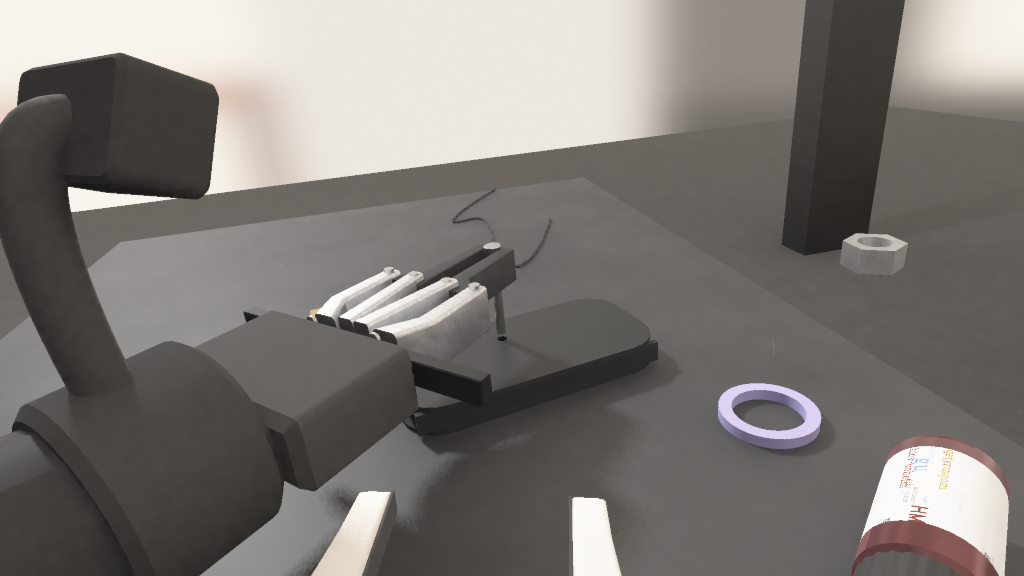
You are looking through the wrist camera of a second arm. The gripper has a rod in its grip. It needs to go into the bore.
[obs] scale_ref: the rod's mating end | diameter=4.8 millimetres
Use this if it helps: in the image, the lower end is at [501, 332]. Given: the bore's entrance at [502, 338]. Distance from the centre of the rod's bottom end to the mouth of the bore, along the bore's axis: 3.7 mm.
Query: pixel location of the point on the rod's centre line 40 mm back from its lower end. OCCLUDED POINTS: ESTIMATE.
[493, 261]
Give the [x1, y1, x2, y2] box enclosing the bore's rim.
[497, 336, 507, 341]
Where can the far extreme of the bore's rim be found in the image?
[501, 336]
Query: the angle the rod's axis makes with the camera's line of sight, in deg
63°
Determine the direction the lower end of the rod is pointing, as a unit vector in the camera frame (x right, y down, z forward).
[0.09, 0.91, 0.40]
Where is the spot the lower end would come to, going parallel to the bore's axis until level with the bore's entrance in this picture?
[502, 338]
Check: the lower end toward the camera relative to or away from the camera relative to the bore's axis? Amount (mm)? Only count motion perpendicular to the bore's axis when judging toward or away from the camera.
0.0 mm
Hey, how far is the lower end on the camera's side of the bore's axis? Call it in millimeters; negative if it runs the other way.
0.0
